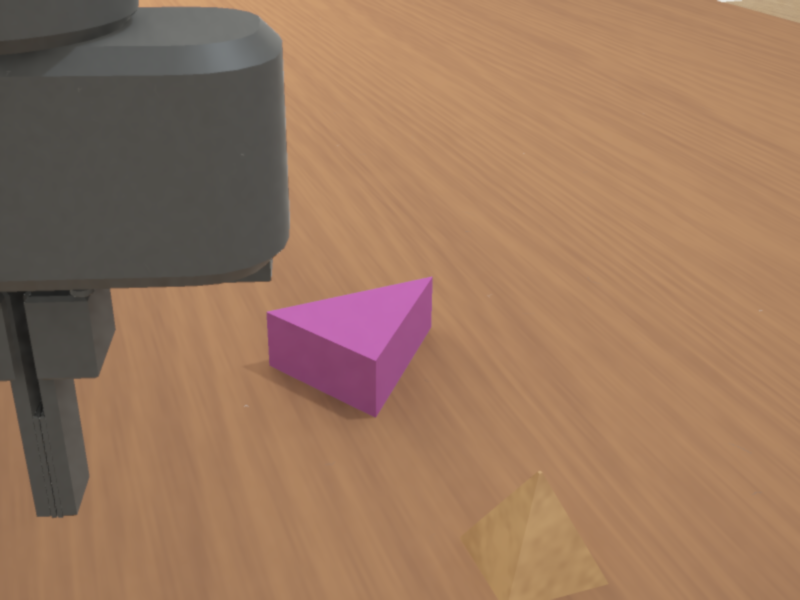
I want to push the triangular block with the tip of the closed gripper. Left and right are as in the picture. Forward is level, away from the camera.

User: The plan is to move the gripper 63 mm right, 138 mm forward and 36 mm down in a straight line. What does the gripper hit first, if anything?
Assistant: The triangular block
